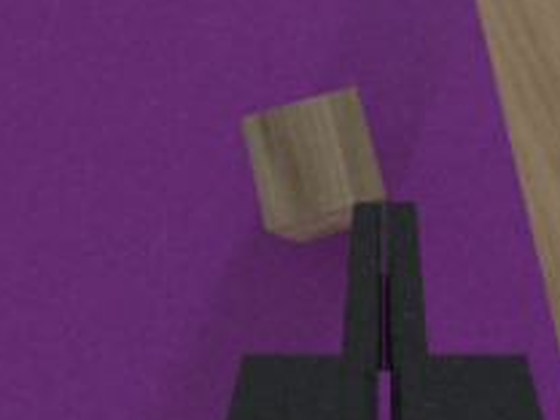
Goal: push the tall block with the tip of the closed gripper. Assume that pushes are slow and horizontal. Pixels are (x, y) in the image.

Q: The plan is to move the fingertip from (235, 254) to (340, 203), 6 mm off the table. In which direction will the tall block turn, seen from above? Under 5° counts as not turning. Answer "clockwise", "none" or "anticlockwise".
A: anticlockwise
